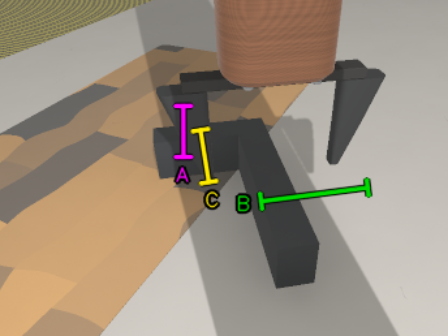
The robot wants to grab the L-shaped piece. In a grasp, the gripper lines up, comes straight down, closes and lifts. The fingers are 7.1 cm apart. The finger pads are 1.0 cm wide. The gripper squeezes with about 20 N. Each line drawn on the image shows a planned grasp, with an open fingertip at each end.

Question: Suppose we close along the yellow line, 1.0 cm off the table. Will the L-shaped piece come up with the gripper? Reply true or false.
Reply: true
